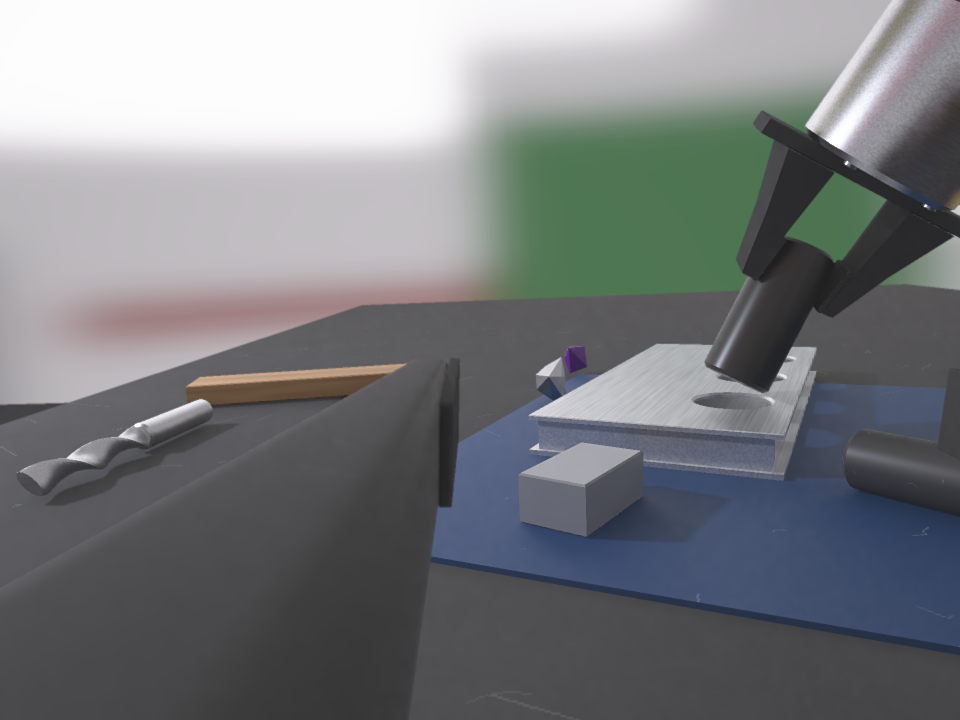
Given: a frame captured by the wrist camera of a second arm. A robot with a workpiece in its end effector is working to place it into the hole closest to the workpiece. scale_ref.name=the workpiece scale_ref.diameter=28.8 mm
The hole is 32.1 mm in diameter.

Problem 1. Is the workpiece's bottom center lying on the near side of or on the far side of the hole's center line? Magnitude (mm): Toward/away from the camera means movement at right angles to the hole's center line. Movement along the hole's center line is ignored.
0.3 mm to the far side
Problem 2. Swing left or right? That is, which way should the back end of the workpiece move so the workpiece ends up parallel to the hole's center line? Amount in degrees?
25.4° left
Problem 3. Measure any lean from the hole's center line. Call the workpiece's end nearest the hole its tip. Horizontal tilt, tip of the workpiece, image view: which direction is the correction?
Right
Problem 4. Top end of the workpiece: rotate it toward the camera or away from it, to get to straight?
Toward
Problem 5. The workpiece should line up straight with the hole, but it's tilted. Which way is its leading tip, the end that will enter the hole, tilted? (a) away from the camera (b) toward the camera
b
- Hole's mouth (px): (732, 400)
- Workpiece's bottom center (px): (734, 379)
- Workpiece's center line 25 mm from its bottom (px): (761, 327)
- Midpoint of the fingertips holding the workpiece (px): (782, 289)
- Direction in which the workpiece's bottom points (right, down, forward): [-0.43, 0.90, 0.10]
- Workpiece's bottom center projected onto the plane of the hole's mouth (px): (733, 400)
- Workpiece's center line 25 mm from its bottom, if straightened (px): (734, 321)
